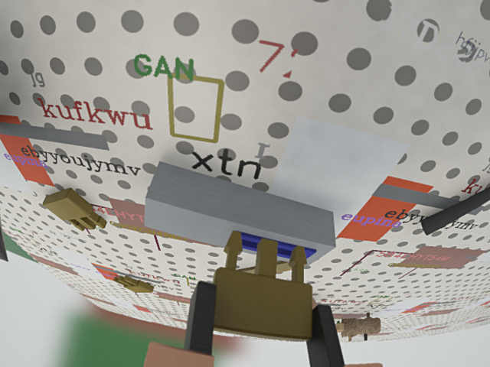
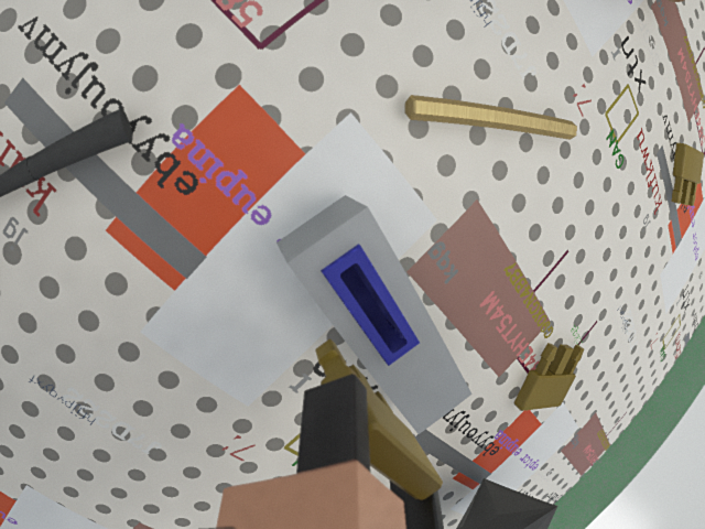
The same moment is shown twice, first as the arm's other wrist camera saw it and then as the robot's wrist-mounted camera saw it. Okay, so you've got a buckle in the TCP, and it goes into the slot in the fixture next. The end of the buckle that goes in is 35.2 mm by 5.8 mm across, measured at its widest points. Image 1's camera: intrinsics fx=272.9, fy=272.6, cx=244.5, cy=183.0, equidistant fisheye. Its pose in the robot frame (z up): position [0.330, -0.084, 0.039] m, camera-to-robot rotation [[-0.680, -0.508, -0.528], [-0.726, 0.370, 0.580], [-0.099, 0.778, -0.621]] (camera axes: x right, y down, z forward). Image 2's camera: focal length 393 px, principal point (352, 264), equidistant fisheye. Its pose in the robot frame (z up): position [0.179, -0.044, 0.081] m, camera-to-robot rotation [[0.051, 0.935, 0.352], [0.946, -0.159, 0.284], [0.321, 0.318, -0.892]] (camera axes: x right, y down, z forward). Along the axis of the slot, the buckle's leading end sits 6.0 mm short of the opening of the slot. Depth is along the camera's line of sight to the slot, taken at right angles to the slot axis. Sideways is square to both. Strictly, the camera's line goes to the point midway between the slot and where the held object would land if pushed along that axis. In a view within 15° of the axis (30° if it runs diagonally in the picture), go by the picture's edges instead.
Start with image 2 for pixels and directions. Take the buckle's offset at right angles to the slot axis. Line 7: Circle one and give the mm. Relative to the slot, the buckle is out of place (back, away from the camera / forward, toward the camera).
Back, away from the camera, 9.9 mm
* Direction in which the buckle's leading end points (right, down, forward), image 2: [-0.30, -0.35, 0.88]
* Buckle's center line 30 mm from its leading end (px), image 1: (261, 311)
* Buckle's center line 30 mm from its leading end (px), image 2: (387, 442)
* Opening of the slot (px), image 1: (272, 249)
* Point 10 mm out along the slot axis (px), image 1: (271, 268)
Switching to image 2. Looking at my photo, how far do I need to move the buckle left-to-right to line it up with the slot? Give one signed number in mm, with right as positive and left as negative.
+17.6 mm
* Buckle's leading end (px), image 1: (267, 242)
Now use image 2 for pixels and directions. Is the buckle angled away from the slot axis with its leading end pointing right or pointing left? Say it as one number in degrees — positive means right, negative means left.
2
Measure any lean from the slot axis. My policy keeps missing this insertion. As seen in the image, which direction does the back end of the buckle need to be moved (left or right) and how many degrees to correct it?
Right, 2 degrees
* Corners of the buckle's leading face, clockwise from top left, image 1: (232, 230), (304, 246), (298, 252), (229, 236)
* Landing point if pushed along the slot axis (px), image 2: (345, 364)
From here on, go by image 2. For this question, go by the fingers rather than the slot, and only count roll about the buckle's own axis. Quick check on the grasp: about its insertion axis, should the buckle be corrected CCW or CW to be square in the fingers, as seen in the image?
CW
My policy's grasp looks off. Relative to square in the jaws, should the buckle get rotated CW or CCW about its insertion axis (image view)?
CW
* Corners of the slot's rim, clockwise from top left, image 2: (338, 274), (356, 261), (408, 343), (392, 354)
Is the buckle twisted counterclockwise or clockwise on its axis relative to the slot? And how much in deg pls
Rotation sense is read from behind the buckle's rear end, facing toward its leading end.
Counterclockwise, 3°
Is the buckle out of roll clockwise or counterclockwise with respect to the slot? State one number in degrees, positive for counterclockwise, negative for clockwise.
3
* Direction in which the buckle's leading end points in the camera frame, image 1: [0.11, -0.75, 0.65]
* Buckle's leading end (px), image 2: (351, 374)
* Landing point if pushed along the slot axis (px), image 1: (268, 229)
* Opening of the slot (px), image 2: (376, 311)
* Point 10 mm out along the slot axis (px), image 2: (389, 326)
